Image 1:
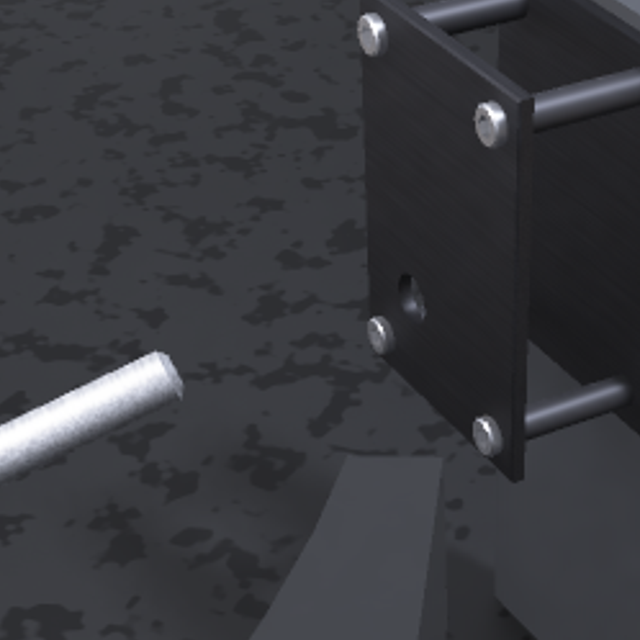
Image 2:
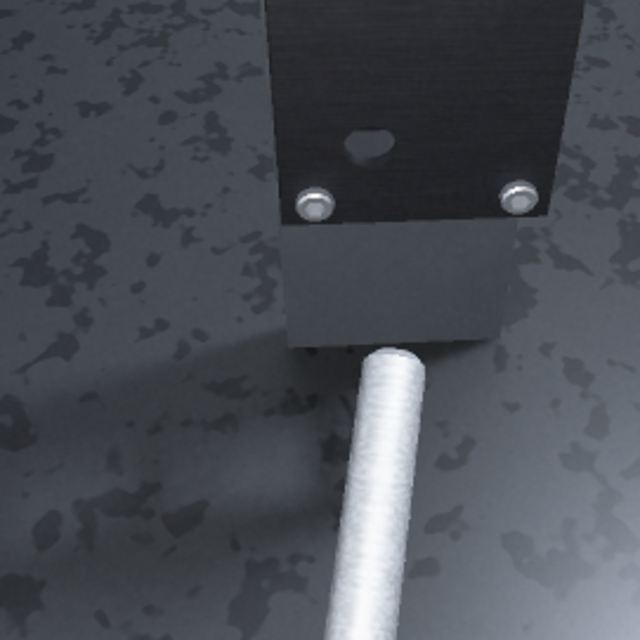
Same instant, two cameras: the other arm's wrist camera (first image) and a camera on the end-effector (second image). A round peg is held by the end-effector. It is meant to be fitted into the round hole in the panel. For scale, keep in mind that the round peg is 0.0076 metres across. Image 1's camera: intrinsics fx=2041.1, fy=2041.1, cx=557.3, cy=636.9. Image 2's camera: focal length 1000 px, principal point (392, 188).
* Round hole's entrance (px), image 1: (411, 299)
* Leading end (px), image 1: (176, 371)
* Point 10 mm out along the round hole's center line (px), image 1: (352, 316)
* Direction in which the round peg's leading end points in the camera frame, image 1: [0.89, -0.45, 0.08]
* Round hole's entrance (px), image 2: (370, 147)
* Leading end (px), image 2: (395, 356)
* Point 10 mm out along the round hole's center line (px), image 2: (374, 193)
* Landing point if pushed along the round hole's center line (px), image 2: (375, 146)
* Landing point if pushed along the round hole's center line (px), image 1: (414, 300)
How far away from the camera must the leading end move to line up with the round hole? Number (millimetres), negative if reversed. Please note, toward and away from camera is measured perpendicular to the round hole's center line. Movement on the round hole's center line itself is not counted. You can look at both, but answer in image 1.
0.8
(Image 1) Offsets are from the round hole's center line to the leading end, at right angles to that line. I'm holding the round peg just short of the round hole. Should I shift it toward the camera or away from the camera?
I should shift it away from the camera.
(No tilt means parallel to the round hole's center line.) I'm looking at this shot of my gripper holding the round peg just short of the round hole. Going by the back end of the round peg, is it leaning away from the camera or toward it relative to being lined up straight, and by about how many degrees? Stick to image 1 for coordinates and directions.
Away from the camera, 20°
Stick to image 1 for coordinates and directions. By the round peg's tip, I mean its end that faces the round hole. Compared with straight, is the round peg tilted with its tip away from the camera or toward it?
It's tilted with its tip toward the camera.
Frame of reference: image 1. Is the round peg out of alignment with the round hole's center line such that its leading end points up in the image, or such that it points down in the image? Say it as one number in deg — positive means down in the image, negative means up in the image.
-9
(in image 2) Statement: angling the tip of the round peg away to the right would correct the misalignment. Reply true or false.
false
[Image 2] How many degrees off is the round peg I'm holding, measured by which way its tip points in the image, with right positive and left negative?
12°
